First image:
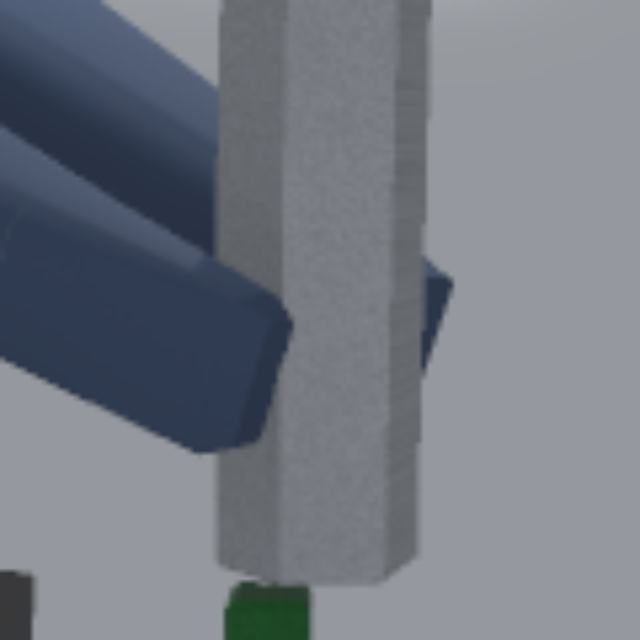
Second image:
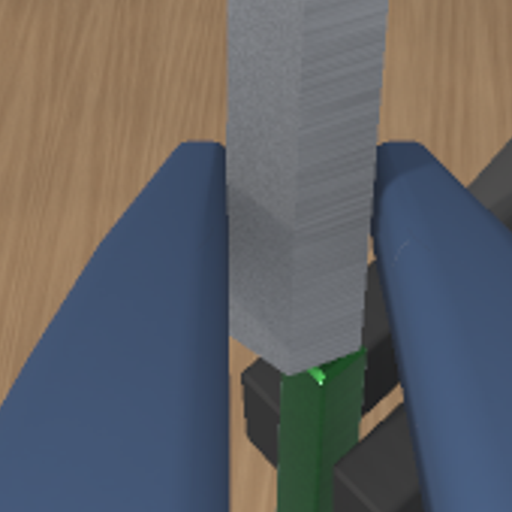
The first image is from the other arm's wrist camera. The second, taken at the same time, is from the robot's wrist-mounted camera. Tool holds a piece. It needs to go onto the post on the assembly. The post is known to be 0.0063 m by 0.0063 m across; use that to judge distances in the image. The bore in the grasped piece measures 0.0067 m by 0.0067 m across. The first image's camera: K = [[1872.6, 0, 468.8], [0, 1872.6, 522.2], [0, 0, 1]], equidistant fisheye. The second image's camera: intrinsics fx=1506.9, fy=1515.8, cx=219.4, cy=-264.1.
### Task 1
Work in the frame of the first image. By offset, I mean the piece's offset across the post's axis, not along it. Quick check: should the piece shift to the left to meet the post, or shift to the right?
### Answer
It should shift to the left.

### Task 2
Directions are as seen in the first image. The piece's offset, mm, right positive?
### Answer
3.6 mm

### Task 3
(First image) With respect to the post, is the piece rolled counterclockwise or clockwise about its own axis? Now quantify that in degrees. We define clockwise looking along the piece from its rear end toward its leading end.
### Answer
Clockwise, 19°

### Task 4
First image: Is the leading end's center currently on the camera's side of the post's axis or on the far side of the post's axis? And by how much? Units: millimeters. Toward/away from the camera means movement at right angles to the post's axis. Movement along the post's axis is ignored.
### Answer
Far side, 0.5 mm

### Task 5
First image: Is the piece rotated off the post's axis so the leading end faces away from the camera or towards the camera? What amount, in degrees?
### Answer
0°

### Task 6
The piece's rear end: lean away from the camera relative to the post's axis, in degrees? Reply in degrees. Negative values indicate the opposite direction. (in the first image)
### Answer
0

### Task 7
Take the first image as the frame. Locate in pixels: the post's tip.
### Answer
(269, 591)

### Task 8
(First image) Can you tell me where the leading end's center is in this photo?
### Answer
(317, 562)

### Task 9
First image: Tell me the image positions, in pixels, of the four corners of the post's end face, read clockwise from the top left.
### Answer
(237, 581), (305, 582), (303, 600), (232, 599)

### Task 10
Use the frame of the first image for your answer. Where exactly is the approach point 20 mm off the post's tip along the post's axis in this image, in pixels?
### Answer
(271, 327)

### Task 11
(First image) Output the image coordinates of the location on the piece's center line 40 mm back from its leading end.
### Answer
(326, 26)

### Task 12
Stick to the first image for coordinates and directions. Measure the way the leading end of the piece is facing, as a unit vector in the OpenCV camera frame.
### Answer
[-0.03, 0.97, 0.22]

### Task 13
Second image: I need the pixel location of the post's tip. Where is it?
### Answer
(324, 342)

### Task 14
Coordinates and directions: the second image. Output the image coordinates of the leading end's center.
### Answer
(296, 309)

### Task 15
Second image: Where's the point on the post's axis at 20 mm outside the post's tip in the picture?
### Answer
(332, 209)

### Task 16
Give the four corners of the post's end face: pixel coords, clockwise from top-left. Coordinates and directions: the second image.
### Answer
(287, 339), (325, 310), (361, 344), (324, 375)

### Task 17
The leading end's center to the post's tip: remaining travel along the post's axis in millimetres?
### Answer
2.1 mm

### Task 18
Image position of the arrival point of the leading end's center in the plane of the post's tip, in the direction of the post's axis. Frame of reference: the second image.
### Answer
(295, 322)

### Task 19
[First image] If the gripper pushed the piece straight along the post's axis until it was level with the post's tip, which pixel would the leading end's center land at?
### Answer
(316, 589)

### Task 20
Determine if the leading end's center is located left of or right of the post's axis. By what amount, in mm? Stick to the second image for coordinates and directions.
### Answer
Left, 3.0 mm

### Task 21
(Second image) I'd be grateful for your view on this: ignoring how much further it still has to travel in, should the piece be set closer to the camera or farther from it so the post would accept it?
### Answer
closer
